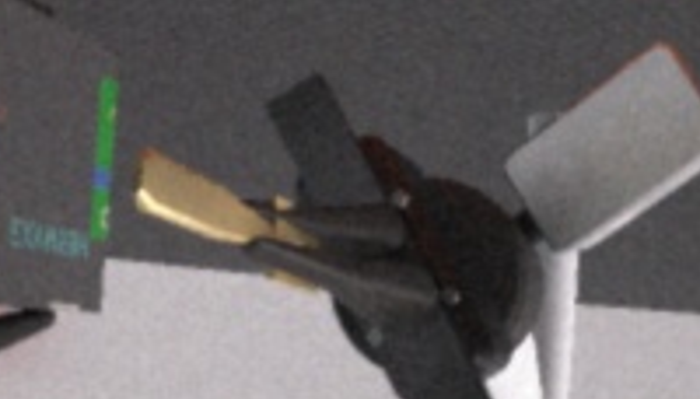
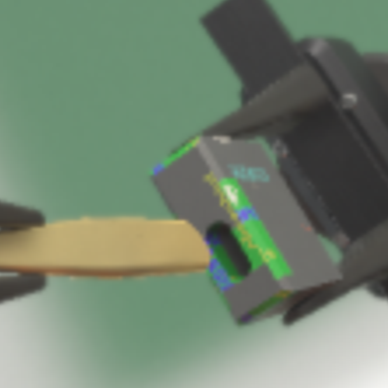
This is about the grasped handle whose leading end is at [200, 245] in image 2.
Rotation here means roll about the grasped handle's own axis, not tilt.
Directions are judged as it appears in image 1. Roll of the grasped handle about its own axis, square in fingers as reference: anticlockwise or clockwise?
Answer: Clockwise
